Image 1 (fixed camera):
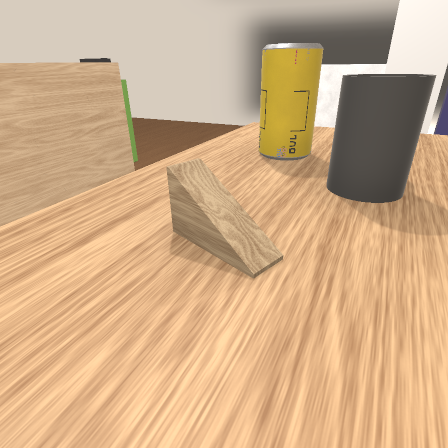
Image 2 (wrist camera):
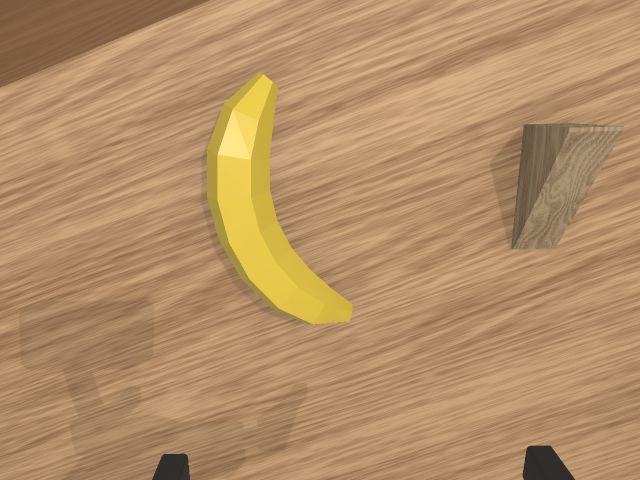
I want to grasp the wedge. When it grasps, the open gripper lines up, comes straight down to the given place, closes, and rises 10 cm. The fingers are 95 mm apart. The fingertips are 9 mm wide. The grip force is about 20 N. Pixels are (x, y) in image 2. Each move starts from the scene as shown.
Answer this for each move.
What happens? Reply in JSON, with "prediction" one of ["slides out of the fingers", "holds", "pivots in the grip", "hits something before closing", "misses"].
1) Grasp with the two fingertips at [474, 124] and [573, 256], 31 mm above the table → {"prediction": "misses"}
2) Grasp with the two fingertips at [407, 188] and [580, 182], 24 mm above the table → {"prediction": "hits something before closing"}
